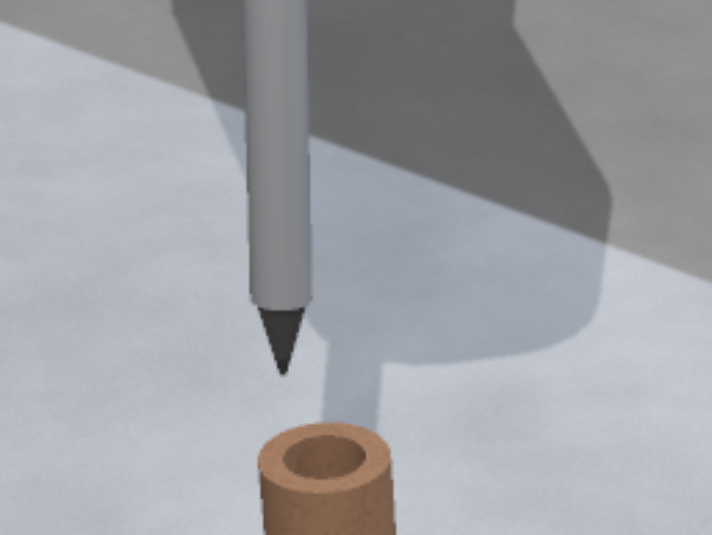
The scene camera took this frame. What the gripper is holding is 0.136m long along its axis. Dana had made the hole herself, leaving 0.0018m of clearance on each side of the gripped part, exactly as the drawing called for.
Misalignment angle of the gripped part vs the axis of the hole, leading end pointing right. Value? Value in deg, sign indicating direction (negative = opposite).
-3

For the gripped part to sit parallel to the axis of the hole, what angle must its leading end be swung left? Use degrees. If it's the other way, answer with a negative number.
-3

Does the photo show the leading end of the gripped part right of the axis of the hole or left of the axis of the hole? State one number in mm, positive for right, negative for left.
-5.4

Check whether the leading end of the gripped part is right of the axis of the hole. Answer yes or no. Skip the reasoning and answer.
No
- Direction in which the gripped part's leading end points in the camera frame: [-0.07, 0.88, 0.46]
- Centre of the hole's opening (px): (324, 457)
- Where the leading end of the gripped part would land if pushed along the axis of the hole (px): (290, 461)
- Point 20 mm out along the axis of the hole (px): (316, 348)
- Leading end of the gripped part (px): (283, 374)
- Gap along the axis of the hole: 16.1 mm

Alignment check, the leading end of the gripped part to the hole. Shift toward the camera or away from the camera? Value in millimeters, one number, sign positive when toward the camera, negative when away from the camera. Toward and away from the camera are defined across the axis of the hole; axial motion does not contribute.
-0.6
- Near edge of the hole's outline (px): (326, 479)
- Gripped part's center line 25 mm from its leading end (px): (279, 223)
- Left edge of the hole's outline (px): (283, 459)

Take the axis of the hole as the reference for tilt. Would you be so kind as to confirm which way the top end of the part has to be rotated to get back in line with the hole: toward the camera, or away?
Toward

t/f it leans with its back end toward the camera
false
